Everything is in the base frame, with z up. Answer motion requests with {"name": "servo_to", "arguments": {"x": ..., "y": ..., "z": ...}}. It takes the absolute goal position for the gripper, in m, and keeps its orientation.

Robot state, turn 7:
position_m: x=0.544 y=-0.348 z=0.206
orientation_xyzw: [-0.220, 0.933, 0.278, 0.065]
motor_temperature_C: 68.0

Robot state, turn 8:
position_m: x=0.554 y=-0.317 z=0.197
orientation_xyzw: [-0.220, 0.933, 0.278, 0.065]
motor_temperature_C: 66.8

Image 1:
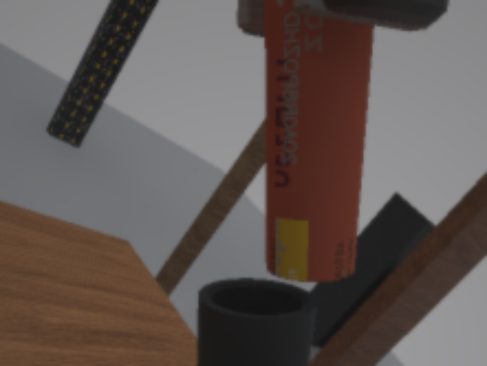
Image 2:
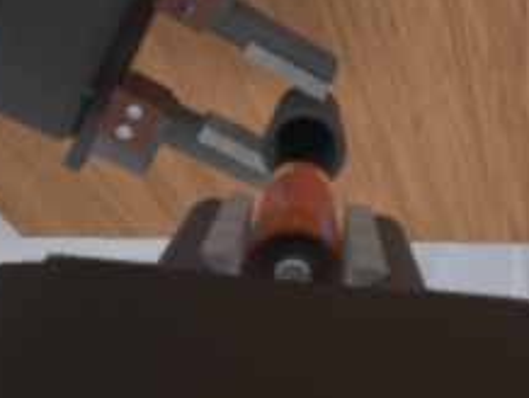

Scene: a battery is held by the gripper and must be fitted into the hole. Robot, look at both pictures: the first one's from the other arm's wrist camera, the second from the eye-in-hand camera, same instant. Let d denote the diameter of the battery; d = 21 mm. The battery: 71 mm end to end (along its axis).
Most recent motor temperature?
66.8 C
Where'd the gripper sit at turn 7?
x=0.544 y=-0.348 z=0.206
